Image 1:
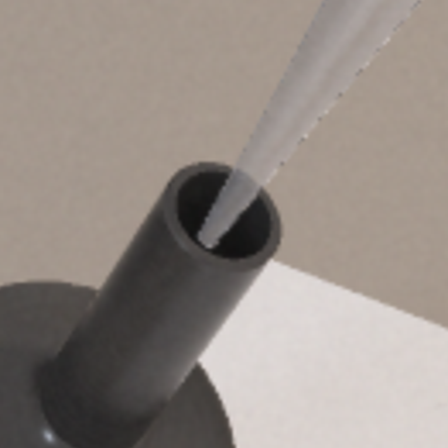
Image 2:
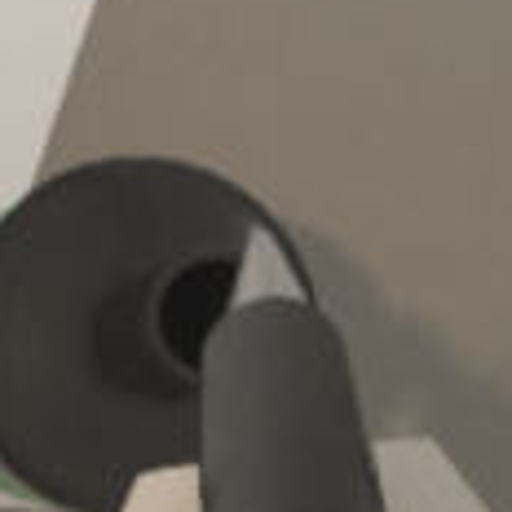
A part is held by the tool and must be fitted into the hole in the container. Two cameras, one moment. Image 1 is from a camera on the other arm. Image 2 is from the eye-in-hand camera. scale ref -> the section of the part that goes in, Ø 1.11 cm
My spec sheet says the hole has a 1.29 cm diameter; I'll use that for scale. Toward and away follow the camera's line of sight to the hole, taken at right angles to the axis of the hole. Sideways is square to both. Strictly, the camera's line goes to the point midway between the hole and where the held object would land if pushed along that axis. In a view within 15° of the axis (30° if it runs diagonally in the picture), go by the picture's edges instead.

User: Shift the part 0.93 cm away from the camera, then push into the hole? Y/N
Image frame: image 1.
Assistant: No. Swing the part's rear end 20 deg toward the camera, pivoting on its leading end. Then make that move, and push it straight in.
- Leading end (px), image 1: (205, 241)
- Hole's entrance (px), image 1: (223, 214)
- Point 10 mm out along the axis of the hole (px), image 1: (252, 172)
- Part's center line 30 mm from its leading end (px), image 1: (328, 59)
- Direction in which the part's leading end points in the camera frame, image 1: [-0.44, 0.77, 0.46]
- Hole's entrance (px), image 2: (215, 316)
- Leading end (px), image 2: (260, 239)
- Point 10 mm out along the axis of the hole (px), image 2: (230, 311)
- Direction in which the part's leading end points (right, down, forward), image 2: [-0.08, -0.21, 0.97]
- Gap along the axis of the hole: 0.52 cm
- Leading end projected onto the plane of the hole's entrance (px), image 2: (251, 243)
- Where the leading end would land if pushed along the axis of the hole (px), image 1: (190, 262)
